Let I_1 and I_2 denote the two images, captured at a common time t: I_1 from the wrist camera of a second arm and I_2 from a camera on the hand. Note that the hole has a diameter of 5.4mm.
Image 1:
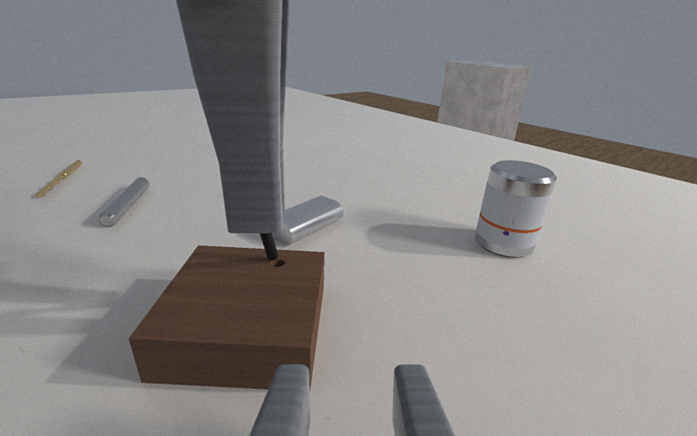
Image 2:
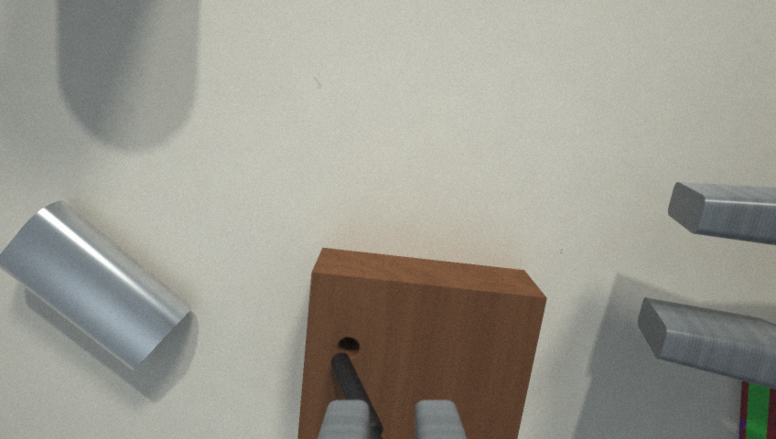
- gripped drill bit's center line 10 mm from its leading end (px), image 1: [268, 242]
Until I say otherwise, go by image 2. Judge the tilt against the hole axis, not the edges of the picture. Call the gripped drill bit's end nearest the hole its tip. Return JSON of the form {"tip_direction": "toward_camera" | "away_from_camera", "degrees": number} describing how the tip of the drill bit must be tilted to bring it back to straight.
{"tip_direction": "away_from_camera", "degrees": 3}
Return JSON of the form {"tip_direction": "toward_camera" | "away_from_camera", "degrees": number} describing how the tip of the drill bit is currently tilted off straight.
{"tip_direction": "toward_camera", "degrees": 3}
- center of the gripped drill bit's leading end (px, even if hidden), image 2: [339, 359]
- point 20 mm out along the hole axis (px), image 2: [340, 395]
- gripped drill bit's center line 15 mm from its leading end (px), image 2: [357, 399]
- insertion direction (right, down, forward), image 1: [-0.05, 0.89, 0.45]
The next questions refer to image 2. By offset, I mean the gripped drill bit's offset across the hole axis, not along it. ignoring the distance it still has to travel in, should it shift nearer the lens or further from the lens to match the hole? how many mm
nearer the lens, 2.5 mm
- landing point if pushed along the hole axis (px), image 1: [273, 260]
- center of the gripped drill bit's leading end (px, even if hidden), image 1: [272, 256]
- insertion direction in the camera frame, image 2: [0.00, -0.24, 0.97]
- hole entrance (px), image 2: [348, 348]
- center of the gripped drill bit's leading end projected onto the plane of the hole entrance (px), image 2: [340, 355]
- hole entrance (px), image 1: [277, 262]
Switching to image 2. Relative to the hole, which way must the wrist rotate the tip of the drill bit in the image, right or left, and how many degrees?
Right, 22 degrees
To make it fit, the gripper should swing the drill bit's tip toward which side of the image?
Right
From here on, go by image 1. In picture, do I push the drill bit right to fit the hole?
Yes
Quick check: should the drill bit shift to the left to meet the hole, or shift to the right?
It should shift to the right.
